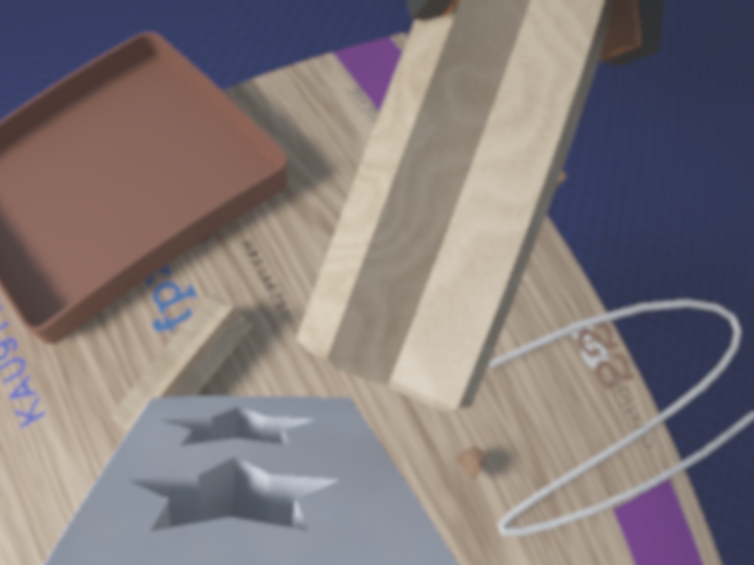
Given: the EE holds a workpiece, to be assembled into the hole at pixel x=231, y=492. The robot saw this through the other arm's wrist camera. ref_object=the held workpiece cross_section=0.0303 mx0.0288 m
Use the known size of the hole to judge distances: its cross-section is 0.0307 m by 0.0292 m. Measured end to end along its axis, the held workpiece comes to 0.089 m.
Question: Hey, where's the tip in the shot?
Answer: (384, 381)

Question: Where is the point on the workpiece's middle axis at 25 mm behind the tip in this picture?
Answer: (441, 232)

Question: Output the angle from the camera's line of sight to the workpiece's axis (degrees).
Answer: 85.9

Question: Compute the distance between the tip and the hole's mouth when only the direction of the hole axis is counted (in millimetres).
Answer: 13.2

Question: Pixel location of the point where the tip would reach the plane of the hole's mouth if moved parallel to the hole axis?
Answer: (378, 462)

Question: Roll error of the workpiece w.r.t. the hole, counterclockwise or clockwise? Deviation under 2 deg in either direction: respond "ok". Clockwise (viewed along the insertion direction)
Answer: Clockwise

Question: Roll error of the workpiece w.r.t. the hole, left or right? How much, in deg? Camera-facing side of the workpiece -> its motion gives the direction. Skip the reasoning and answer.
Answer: 9.5 deg left

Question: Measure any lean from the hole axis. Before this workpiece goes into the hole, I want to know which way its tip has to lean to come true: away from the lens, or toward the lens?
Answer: Away from the lens

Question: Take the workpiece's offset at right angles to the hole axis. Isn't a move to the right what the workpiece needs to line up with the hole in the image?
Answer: No

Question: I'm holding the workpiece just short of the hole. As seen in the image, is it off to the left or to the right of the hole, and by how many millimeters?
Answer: To the right, 21.5 mm

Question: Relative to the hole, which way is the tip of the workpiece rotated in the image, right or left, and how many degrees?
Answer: Left, 17.9 degrees

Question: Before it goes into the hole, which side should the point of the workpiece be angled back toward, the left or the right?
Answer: It should be angled back toward the right.

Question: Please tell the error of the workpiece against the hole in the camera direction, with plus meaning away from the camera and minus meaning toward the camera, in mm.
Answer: +15.7 mm

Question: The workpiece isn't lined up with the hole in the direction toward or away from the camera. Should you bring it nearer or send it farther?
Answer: Nearer
